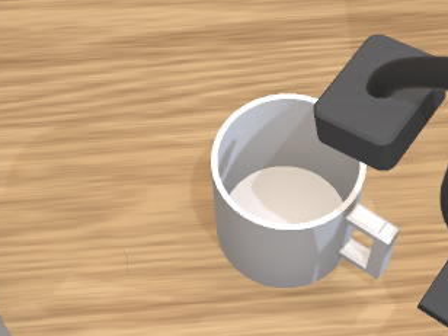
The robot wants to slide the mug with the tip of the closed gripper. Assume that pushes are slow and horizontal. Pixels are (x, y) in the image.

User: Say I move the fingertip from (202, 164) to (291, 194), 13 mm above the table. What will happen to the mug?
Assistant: It slides, and turns clockwise by about 10° (seen from above).
